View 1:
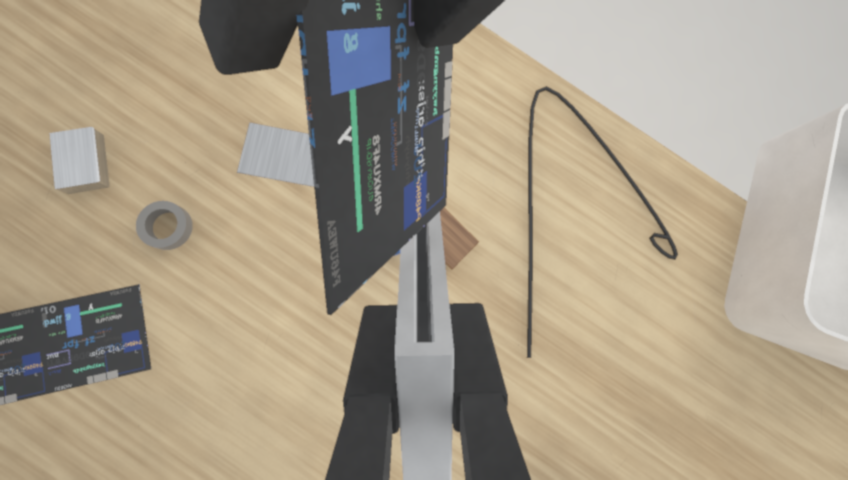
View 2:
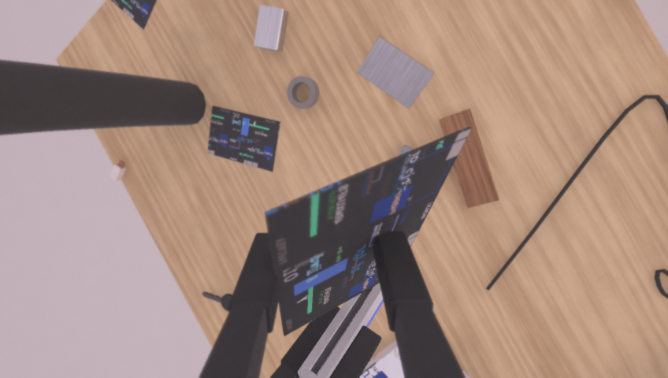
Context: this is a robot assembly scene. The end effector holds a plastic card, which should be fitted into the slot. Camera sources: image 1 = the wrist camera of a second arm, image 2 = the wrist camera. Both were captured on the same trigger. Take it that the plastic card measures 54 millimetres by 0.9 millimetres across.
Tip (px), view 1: [399, 248]
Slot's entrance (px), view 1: [422, 254]
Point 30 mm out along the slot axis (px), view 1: [419, 121]
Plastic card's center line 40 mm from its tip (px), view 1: [397, 55]
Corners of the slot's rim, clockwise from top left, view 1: [416, 202], [425, 201], [432, 340], [416, 340]
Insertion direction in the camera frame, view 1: [0.02, 0.87, 0.50]
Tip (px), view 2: [344, 301]
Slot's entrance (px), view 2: [354, 310]
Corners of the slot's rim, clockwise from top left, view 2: [385, 256], [390, 260], [316, 374], [310, 369]
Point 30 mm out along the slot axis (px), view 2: [359, 282]
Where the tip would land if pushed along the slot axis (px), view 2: [343, 303]
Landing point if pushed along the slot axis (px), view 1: [399, 255]
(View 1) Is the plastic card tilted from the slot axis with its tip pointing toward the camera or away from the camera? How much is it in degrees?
Toward, 2.2°
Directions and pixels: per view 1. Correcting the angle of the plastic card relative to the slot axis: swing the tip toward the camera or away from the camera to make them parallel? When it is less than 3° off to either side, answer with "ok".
ok
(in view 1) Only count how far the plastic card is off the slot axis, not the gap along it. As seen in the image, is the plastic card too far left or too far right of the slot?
Too far left
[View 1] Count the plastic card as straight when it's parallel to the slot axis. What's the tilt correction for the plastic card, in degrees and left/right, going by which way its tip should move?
2.1° right
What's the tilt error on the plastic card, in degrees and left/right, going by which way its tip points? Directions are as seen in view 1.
2.1° left
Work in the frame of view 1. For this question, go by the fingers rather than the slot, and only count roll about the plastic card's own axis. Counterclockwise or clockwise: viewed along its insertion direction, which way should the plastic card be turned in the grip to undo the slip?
It should be turned clockwise in the grip.
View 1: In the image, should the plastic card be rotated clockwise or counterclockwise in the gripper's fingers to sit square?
clockwise
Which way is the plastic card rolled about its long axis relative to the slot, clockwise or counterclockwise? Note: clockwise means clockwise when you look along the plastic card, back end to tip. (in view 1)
Clockwise
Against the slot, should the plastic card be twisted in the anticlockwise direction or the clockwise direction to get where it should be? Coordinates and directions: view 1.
anticlockwise
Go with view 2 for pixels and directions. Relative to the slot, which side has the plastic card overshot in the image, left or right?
Left
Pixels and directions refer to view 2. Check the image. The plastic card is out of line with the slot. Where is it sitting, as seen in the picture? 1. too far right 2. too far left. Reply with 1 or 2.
2
